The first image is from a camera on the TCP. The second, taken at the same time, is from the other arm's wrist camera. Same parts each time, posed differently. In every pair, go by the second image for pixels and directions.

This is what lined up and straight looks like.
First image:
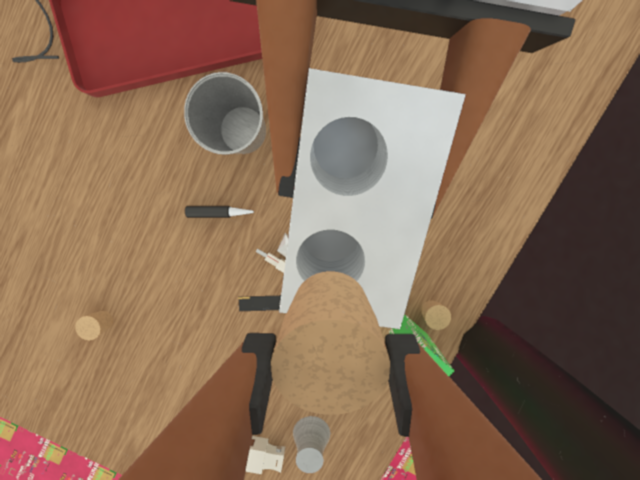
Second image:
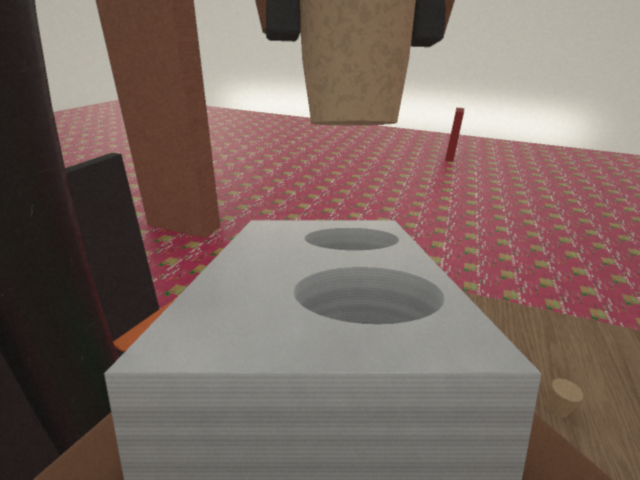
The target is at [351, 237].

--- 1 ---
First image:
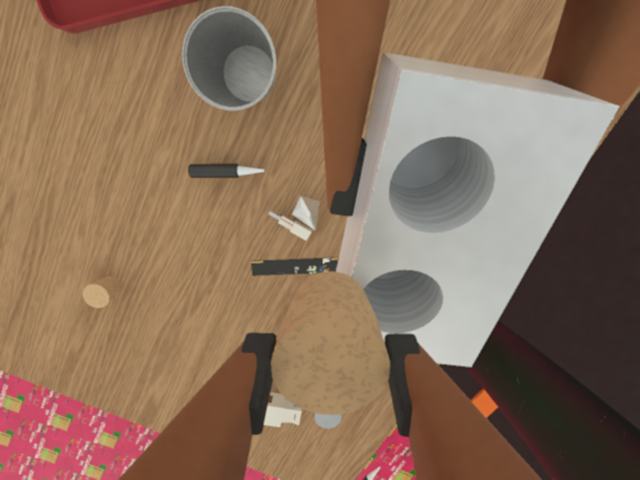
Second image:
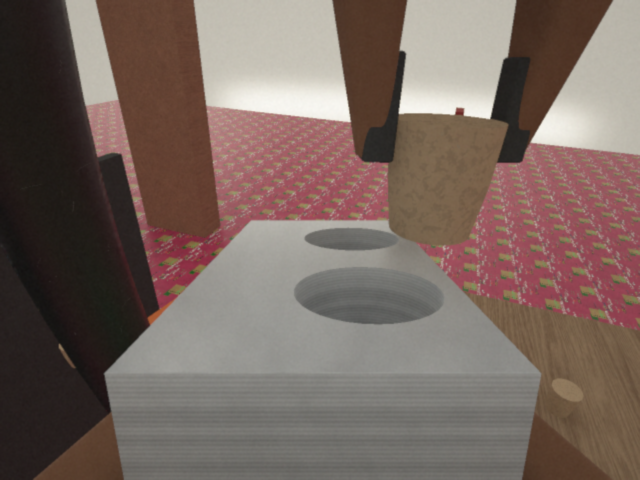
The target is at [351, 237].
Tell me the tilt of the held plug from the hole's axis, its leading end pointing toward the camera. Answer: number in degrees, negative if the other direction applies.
-10
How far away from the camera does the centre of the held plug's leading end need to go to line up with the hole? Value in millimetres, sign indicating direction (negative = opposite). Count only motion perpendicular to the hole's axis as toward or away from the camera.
-5
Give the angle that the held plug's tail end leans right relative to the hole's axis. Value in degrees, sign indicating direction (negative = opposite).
+4
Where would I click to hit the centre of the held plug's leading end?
[428, 228]
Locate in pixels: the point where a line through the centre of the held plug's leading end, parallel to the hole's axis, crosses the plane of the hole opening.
[427, 236]
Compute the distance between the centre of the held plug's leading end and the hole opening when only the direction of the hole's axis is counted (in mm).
2 mm
